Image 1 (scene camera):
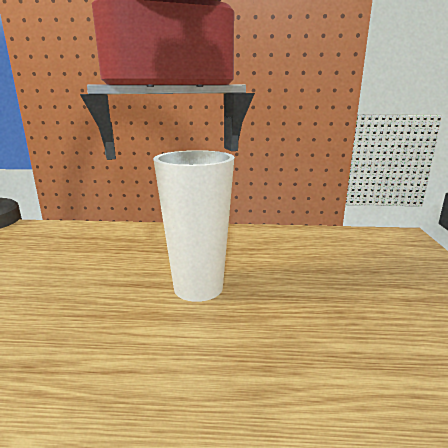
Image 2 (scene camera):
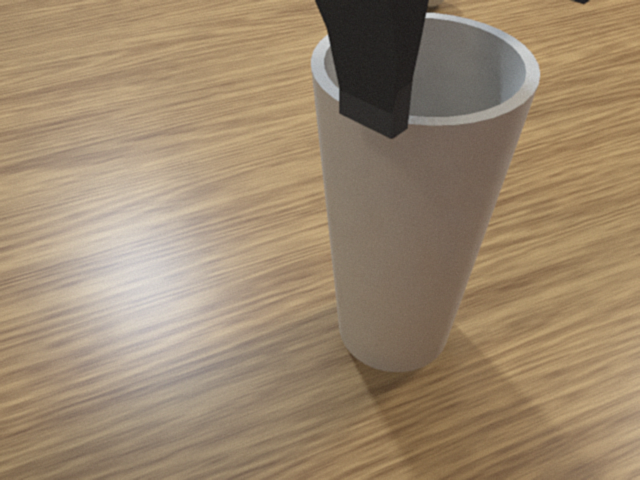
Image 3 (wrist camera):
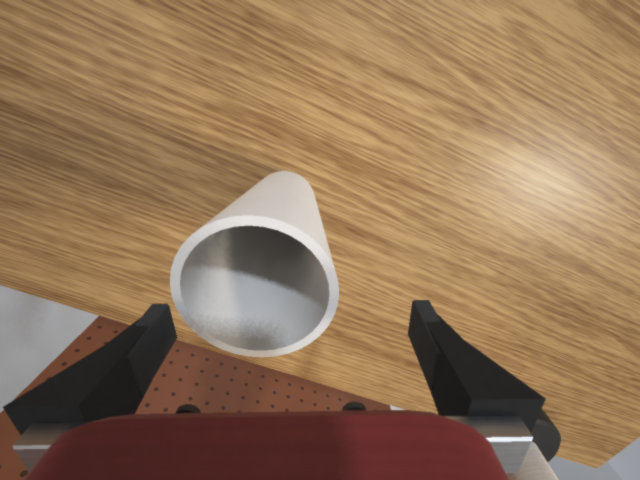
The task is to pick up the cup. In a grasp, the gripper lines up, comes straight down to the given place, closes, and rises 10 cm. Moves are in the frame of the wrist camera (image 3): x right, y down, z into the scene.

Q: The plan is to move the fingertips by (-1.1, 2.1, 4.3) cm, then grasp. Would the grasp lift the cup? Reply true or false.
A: false

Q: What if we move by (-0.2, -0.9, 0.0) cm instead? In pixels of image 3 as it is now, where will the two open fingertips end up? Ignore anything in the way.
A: (167, 296) and (403, 293)

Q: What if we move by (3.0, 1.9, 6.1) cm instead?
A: (278, 324) and (431, 322)

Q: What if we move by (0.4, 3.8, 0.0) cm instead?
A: (184, 422) and (420, 419)

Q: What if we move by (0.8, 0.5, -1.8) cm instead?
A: (171, 352) and (451, 348)

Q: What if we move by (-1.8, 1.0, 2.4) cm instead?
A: (158, 330) and (352, 327)

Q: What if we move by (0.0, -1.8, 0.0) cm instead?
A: (173, 271) and (409, 268)

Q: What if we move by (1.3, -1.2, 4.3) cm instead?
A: (238, 275) and (409, 273)
